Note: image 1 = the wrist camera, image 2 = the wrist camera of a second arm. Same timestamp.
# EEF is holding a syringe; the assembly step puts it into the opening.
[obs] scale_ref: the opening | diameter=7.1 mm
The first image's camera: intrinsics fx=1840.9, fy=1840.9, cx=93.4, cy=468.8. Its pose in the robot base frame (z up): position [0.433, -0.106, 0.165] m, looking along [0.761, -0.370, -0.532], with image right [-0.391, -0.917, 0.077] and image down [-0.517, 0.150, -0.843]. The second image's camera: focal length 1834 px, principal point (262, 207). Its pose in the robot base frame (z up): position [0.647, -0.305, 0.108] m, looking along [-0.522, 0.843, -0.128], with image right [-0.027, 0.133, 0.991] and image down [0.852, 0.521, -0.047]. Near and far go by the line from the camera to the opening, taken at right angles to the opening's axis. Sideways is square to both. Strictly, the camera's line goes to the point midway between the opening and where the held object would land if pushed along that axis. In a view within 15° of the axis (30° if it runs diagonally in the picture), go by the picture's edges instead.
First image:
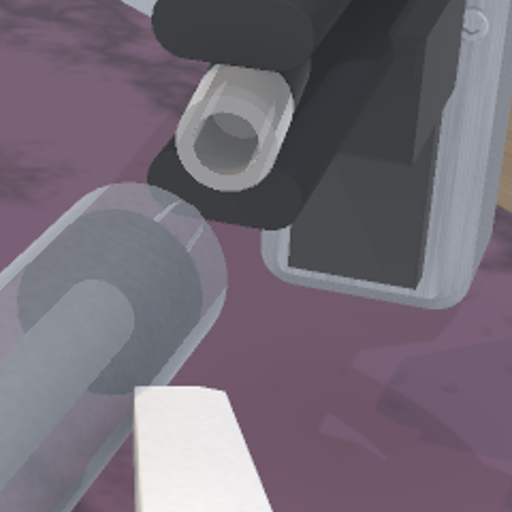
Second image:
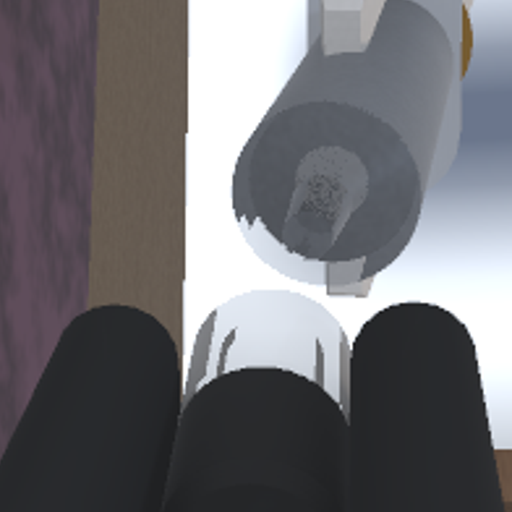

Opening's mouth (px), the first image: (226, 144)
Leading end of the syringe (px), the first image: (183, 222)
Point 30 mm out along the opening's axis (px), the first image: (164, 277)
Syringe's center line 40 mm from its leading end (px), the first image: (22, 399)
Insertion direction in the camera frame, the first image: [0.25, -0.55, 0.80]
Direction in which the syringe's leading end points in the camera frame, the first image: [0.35, -0.45, 0.82]
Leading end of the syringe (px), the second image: (307, 235)
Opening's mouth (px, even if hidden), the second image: (271, 361)
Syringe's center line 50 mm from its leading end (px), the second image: (365, 104)
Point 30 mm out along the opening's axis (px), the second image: (287, 201)
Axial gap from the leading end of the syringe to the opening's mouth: 22.3 mm
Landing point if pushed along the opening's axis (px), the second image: (299, 360)
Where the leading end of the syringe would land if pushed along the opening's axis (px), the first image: (227, 127)
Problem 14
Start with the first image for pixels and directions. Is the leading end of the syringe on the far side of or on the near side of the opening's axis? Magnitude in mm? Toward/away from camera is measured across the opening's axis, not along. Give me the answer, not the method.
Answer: Near side, 1.7 mm
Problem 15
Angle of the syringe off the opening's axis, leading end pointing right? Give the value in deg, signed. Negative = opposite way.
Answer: +8
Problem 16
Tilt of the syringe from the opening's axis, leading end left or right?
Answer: Right
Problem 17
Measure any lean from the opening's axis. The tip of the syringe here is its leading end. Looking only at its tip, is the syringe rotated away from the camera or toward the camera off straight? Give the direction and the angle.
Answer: Away from the camera, 3°
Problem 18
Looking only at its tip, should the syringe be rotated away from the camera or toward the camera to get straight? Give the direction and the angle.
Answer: Toward the camera, 3°
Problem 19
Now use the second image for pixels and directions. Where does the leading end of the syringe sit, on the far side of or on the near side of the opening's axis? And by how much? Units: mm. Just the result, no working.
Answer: Near side, 0.2 mm
